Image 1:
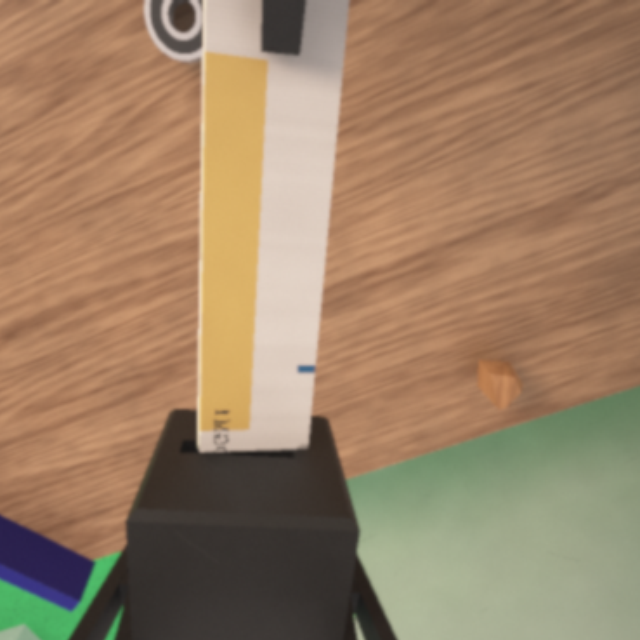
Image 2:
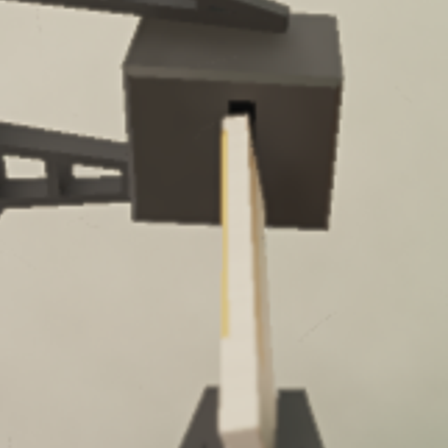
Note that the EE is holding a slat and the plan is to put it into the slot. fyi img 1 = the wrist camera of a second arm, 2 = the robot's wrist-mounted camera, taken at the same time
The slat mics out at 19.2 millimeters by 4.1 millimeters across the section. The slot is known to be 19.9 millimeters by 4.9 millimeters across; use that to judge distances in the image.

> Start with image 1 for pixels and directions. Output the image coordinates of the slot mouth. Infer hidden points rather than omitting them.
(237, 448)
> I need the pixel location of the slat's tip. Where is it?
(252, 446)
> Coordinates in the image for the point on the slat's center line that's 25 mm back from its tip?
(260, 303)
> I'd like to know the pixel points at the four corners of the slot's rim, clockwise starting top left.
(183, 439), (293, 445), (294, 458), (179, 452)
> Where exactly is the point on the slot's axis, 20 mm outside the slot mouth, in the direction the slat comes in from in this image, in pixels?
(242, 338)
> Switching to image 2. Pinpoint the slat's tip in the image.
(244, 162)
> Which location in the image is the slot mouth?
(240, 149)
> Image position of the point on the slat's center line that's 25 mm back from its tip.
(246, 241)
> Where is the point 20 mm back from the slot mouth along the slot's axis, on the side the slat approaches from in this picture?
(235, 210)
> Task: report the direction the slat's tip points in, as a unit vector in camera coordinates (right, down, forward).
[-0.08, -0.58, 0.81]
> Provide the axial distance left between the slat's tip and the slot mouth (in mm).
0.3 mm
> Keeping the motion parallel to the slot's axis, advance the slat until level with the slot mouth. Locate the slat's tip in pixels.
(244, 161)
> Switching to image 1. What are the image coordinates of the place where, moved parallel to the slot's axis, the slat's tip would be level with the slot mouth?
(252, 447)
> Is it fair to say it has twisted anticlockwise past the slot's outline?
Yes
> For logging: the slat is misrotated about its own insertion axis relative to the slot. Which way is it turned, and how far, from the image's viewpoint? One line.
counterclockwise 11 degrees
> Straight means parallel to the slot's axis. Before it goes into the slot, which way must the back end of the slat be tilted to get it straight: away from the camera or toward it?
The back end must be tilted 3° toward the camera.
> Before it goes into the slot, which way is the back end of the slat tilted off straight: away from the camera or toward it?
The back end is tilted 3° away from the camera.
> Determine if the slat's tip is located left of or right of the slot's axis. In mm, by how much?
right, 2.6 mm
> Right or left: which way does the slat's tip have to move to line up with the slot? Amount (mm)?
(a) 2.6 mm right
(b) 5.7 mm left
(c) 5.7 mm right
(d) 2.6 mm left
d
